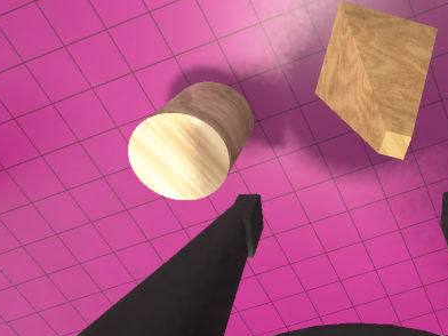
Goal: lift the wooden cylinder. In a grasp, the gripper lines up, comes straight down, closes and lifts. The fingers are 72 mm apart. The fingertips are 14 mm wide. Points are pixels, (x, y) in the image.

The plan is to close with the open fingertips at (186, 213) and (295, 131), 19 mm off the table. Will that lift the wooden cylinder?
No.
